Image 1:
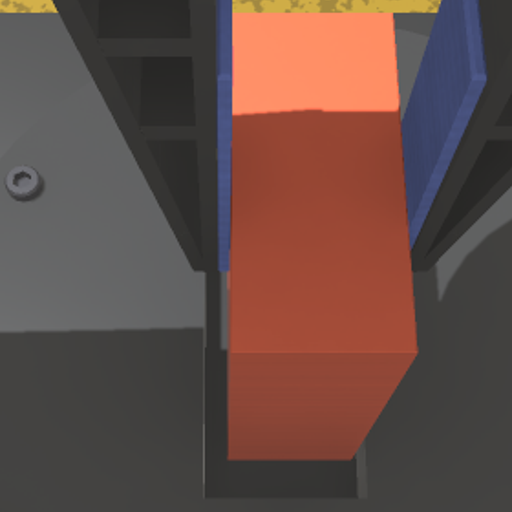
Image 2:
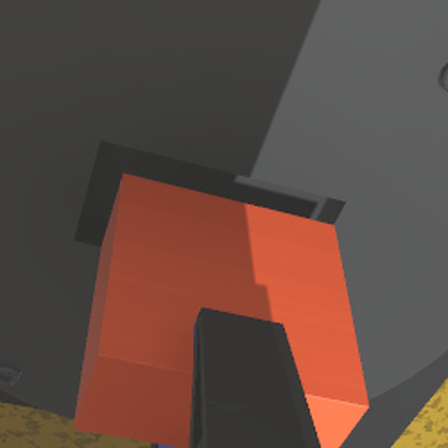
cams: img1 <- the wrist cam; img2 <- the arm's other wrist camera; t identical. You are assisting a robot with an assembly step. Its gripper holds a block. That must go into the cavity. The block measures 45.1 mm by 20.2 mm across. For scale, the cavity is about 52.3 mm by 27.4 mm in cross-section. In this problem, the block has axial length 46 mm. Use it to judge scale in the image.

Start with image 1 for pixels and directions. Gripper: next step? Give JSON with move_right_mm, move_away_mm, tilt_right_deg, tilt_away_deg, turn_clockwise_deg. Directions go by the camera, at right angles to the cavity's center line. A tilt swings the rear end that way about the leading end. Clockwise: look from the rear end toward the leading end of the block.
{"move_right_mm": -0.1, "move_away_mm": -2.3, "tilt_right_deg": 0, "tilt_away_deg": 0, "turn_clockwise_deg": 0}
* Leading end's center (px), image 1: (286, 333)
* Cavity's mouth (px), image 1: (282, 352)
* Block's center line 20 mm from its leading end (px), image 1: (296, 278)
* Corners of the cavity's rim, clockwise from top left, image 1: (204, 220), (353, 220), (367, 498), (202, 498)
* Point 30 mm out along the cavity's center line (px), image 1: (297, 267)
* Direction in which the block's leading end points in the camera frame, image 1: [0.00, 0.27, 0.96]
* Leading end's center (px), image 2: (216, 235)
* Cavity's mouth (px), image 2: (207, 221)
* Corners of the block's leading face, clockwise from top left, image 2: (123, 172), (334, 224), (298, 290), (101, 245)
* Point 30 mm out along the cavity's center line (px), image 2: (208, 326)
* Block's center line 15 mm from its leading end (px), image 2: (217, 285)
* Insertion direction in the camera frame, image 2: [-0.02, -0.66, 0.75]
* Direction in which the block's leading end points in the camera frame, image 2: [-0.01, -0.66, 0.75]
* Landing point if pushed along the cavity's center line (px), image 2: (216, 226)
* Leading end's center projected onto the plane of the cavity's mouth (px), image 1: (285, 340)
